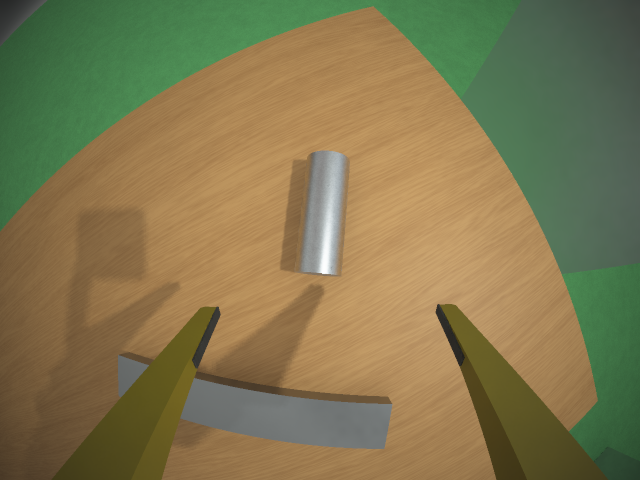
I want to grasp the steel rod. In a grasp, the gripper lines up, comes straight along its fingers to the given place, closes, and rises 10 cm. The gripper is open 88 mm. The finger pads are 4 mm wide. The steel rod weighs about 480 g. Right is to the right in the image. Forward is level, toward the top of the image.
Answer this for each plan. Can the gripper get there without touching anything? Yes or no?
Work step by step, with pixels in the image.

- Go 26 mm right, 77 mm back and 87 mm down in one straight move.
Path of the gripper's tip: (328, 312) to (364, 407)
Height above the table: 95 mm to 8 mm
After 107 mm, a finger hits the solid steel bar at (296, 404).
Answer: No
